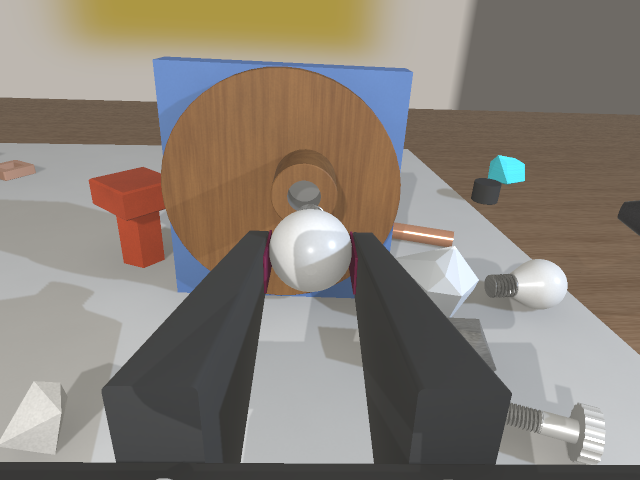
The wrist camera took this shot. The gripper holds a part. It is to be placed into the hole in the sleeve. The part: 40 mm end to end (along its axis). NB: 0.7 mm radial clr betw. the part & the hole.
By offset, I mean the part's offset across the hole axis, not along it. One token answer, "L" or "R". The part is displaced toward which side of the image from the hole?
R
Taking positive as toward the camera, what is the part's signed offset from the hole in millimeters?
-2.3 mm
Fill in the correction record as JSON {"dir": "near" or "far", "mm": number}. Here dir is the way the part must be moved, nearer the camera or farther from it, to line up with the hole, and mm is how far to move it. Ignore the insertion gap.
{"dir": "near", "mm": 2.3}
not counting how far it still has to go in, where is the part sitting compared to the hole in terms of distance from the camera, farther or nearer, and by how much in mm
farther, 2.3 mm
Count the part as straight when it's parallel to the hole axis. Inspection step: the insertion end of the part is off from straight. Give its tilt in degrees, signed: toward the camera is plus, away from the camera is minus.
-2°
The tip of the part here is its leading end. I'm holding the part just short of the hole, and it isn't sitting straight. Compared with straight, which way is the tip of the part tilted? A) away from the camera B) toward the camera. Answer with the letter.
A
